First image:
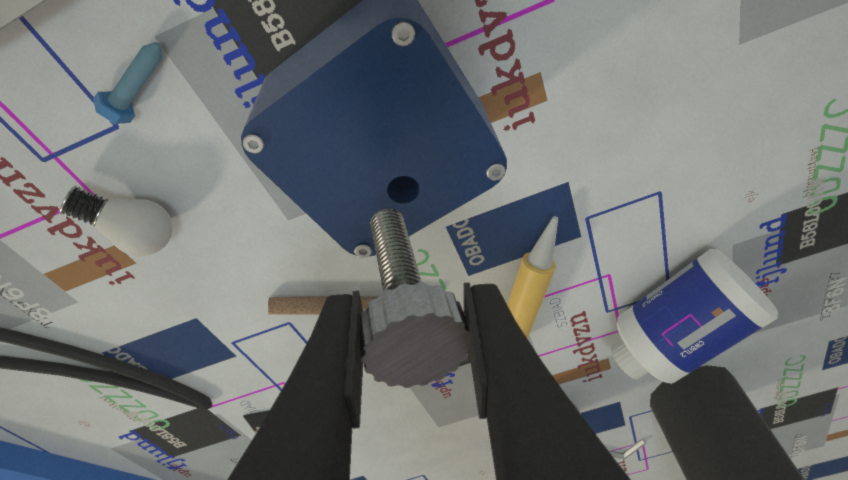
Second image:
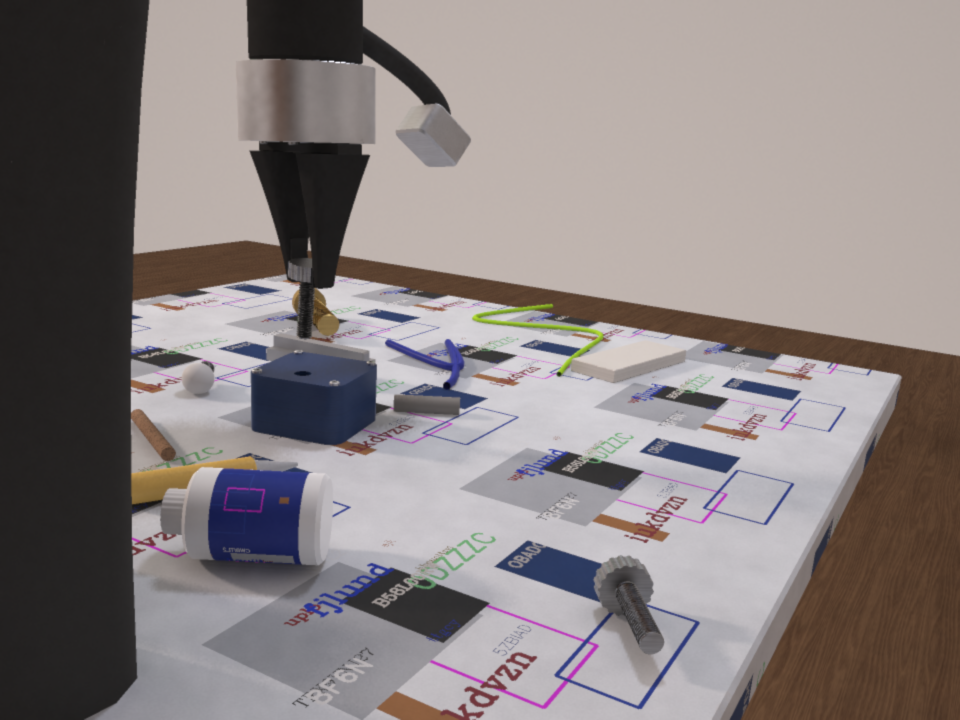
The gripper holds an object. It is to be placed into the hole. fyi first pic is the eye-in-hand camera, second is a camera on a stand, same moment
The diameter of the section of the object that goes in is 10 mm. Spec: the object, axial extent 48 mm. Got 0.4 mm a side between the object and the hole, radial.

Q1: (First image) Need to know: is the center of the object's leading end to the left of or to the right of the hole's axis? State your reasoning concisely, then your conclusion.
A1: Tip at (387, 221), hole at (403, 190)
Gap along the axis ≈ 22.0 mm
Pushed straight in, it lands at (384, 180)
Its miss has a component of 17.9 px to the left
Scale that way ≈ 3.09 px/mm
Offset = 17.9 / 3.09 = 5.8 mm
Final answer: left
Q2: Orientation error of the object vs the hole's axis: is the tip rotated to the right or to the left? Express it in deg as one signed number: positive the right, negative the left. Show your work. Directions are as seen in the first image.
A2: Tip at (387, 221)
30 mm back along its center line: (404, 293)
If it were straight, that would be at (391, 295)
The difference has a component of 12.6 px to the right
At about 4.17 px/mm, that's 12.6 / 4.17 = 3.0 mm
Its back end leans asin(3.0 / 30) = 6° that way, so its tip points to the left
Final answer: -6
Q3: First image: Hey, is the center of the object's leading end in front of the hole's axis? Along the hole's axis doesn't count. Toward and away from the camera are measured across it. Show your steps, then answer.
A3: The first image: tip at (387, 221), hole at (403, 190)
The second image: tip at (304, 336), hole at (302, 373)
Let g be the gap along the axis, d the offset away from the first image's camera, and s the offset to the right in the first image
s ≈ -5.8 mm
In the first image it looks 8.5 mm out along the axis: 0.55 g + 0.84 d + 0.03 s = 8.5
In the second image it looks 23.1 mm out along the axis: 0.96 g - 0.14 d - 0.25 s = 23.1
Solving: g = 22.0 mm, d = -4.1 mm
Final answer: yes
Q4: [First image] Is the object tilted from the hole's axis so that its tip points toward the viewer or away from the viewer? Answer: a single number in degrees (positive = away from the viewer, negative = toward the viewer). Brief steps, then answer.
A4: If it were straight, the object would be seen about 37° from end-on
It's seen about 37° from end-on
Its back end leans 37 - 37 = 0°
Final answer: 0
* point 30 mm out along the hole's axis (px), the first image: (410, 248)
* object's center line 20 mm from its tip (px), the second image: (305, 306)
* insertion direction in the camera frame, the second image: [-0.06, 0.96, 0.27]
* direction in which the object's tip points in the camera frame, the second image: [-0.13, 0.93, 0.34]
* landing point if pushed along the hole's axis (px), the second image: (303, 370)
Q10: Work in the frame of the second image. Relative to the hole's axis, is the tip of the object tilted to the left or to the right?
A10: left
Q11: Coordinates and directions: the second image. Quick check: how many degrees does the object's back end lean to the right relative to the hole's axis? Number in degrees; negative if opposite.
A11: +3
